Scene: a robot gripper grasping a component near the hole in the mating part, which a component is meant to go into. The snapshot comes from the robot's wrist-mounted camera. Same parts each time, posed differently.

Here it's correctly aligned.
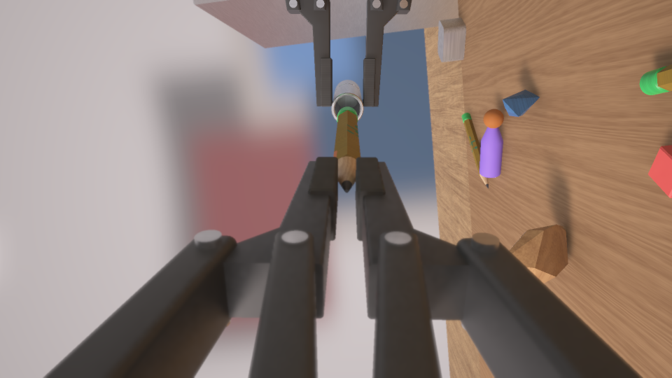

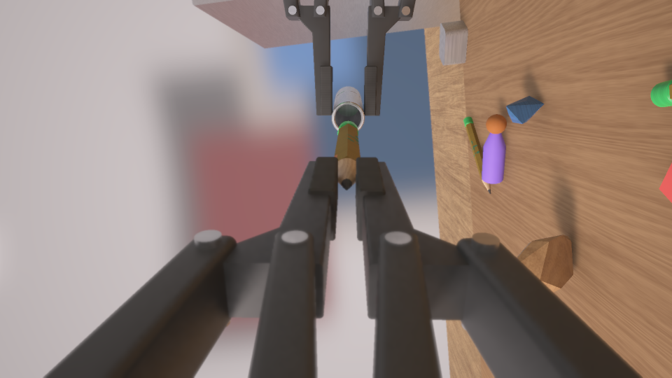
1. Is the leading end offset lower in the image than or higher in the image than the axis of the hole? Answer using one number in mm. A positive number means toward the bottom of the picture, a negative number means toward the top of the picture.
3.8
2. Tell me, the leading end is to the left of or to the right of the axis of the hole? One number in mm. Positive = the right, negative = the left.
0.0
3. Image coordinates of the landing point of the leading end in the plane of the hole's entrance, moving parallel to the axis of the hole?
x=348, y=124
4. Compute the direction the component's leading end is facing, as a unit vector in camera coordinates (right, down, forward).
[0.02, -0.27, 0.96]

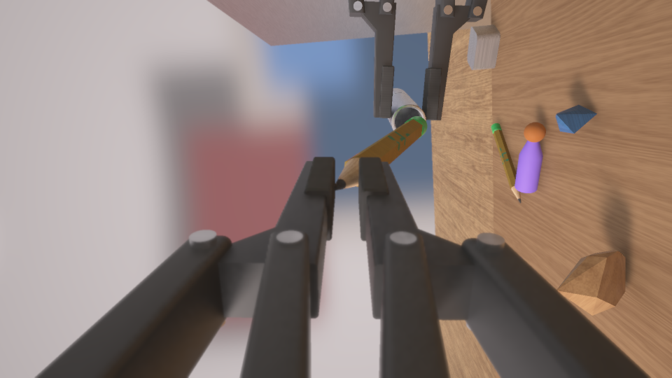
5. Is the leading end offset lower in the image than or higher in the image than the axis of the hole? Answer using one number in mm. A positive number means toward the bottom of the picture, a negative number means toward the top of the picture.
0.3
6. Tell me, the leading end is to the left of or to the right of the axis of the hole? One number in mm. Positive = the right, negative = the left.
3.2
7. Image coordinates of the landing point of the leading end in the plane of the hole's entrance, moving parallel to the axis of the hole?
x=414, y=122
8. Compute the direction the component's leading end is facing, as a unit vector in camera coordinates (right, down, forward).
[0.37, -0.28, 0.88]

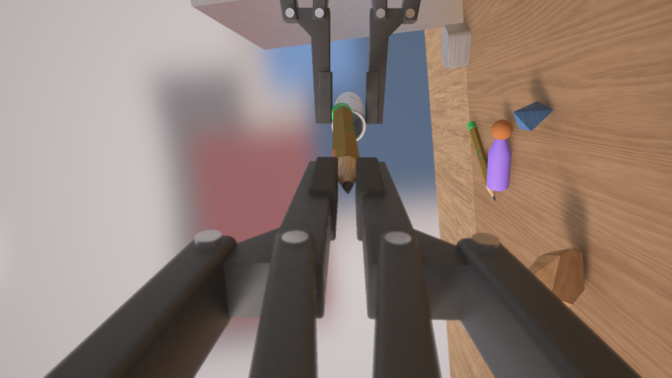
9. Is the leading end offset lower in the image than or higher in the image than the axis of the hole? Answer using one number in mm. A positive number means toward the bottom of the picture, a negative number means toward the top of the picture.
-8.0
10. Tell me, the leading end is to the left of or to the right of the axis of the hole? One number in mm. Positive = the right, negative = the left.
-3.8
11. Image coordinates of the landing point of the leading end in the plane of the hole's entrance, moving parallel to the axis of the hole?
x=341, y=111
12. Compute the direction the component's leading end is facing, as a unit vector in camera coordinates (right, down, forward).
[-0.02, -0.37, 0.93]

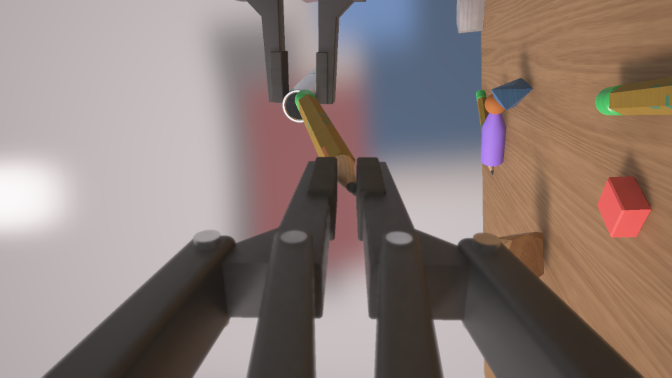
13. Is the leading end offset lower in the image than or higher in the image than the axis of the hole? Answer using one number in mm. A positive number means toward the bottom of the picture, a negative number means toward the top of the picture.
-7.5
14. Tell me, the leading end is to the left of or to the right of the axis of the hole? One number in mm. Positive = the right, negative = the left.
6.6
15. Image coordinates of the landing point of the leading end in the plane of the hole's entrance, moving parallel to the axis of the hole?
x=309, y=93
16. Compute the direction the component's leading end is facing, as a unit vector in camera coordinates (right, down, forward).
[-0.21, -0.42, 0.88]

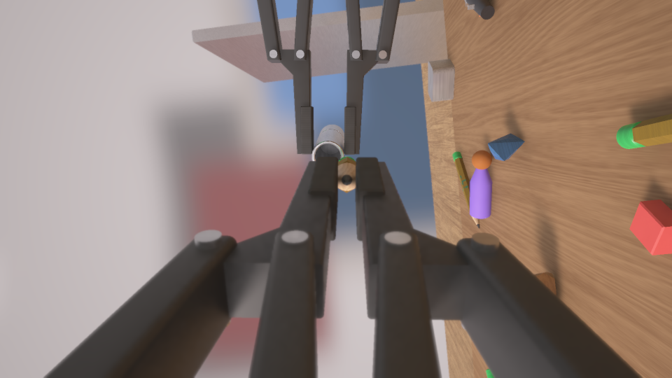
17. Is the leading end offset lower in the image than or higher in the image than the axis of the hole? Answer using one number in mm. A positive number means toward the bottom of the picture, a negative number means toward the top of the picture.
2.0
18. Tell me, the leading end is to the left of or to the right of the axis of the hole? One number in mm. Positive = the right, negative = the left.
11.1
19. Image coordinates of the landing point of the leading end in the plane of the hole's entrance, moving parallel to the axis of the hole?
x=347, y=160
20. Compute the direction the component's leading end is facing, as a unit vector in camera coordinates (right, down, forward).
[0.01, -0.08, 1.00]

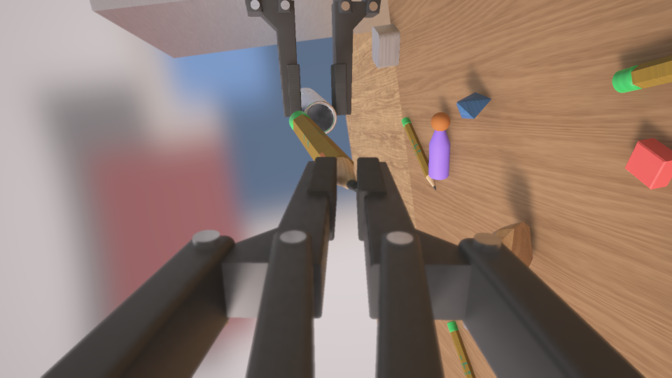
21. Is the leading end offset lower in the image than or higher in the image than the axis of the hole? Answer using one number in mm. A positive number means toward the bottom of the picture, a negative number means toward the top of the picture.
0.0
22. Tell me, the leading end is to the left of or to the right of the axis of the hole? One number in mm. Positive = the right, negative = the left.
-11.7
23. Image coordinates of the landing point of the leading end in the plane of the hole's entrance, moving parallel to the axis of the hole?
x=298, y=119
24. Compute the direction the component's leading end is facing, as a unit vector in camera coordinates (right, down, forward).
[-0.24, -0.32, 0.92]

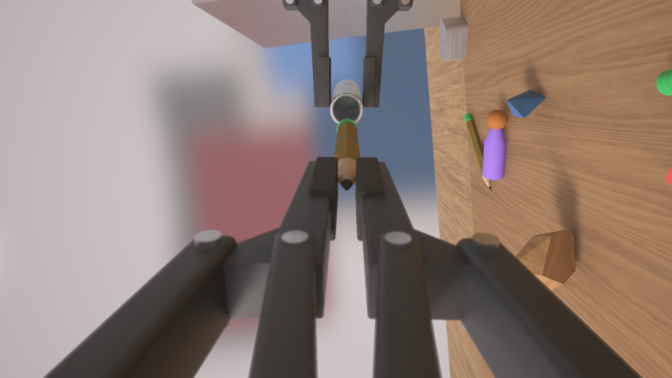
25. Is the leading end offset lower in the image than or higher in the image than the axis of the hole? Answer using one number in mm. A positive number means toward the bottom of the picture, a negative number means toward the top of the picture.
7.8
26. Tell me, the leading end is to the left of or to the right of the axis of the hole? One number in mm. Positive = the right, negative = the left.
0.4
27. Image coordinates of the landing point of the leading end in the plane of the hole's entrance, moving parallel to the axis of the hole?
x=347, y=123
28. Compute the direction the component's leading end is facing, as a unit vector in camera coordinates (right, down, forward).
[0.01, -0.28, 0.96]
